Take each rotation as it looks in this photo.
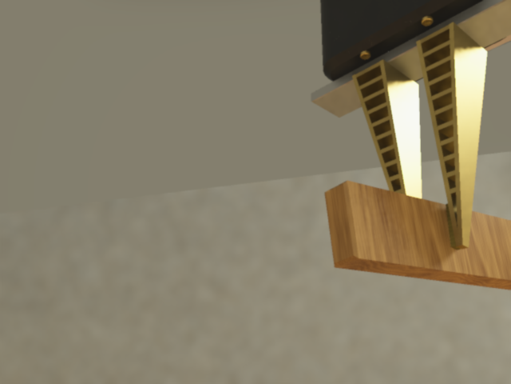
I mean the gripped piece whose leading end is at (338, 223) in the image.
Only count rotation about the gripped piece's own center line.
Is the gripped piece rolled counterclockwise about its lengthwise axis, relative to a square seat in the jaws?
yes
